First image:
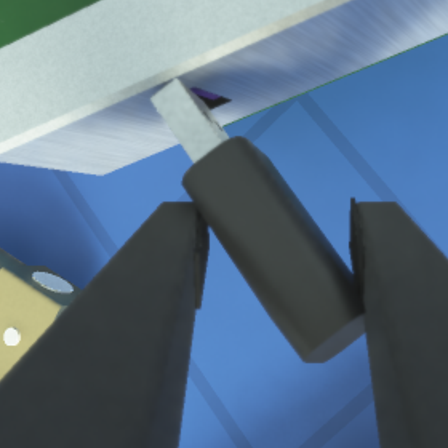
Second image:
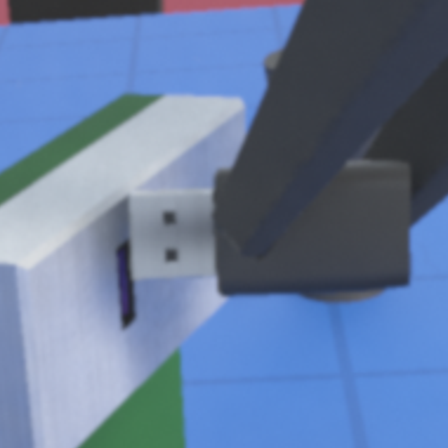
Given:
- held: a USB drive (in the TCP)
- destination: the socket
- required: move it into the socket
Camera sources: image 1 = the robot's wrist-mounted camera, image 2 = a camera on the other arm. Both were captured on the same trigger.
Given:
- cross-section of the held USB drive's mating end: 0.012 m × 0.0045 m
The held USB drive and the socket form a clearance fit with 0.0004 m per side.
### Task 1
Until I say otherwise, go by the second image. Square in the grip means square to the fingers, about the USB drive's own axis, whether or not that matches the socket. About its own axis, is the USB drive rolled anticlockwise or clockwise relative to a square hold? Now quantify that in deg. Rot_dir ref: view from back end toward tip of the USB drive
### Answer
16° anticlockwise
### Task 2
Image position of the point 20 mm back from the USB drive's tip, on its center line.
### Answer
[274, 230]
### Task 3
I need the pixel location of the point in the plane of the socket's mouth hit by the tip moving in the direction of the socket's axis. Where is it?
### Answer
[123, 235]
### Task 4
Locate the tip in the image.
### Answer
[131, 235]
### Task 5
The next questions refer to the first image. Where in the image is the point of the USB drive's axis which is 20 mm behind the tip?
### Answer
[258, 216]
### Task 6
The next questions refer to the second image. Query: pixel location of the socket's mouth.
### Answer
[126, 284]
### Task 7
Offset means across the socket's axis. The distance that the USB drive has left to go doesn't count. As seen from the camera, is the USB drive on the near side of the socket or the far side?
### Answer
near
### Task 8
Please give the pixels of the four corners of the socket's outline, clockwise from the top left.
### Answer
[115, 248], [131, 236], [136, 319], [121, 332]
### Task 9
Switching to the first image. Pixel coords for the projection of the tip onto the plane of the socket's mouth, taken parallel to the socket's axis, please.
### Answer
[175, 91]
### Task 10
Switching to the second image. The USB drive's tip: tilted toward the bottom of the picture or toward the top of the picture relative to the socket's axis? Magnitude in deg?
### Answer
7° down
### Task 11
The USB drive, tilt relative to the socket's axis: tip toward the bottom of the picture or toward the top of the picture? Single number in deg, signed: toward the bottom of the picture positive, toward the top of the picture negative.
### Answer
7
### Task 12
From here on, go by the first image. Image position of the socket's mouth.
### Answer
[198, 100]
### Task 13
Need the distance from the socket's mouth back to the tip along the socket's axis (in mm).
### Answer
1.2
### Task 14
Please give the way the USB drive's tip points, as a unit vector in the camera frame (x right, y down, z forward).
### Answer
[-0.56, -0.72, 0.40]
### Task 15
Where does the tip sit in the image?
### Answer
[177, 99]
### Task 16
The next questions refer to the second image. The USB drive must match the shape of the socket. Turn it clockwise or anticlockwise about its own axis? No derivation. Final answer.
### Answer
anticlockwise
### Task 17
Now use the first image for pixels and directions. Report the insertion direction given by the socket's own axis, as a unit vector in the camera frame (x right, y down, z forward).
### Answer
[-0.29, -0.90, 0.32]
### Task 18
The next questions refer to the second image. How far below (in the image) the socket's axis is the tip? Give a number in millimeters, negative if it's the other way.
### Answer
-6.9
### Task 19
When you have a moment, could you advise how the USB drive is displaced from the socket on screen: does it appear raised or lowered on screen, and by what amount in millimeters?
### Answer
Raised, 6.9 mm
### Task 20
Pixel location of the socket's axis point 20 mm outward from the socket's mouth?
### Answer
[257, 297]
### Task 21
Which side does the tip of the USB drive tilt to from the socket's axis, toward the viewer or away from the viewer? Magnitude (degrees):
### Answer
18° toward
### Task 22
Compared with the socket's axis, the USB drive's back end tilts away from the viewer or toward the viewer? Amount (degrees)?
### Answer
18° away
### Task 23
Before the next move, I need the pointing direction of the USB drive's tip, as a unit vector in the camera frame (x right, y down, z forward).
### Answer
[-0.99, 0.02, 0.15]
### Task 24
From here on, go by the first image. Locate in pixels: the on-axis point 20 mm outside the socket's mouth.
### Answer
[236, 234]
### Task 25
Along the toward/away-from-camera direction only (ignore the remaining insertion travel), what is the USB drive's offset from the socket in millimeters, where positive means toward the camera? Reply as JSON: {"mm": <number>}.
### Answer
{"mm": 6.8}
